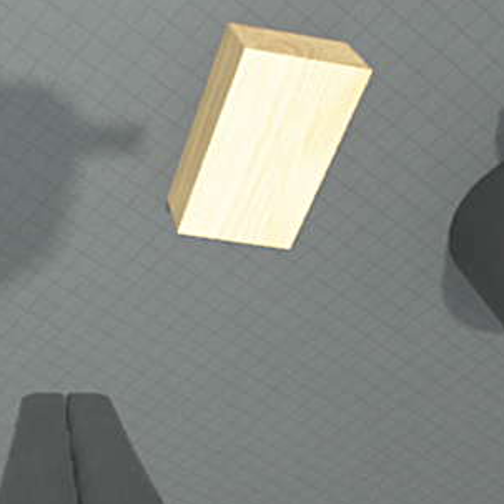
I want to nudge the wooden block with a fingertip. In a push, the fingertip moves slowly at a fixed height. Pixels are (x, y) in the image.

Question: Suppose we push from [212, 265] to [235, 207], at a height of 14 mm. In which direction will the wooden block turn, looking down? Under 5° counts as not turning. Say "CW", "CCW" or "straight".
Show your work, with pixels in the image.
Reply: In the image, it goes mostly up.
The center of mass is at [259, 140].
The push's line passes through the center of mass.
Pushing up, through the center of mass, slides it with almost no turn.
Answer: straight
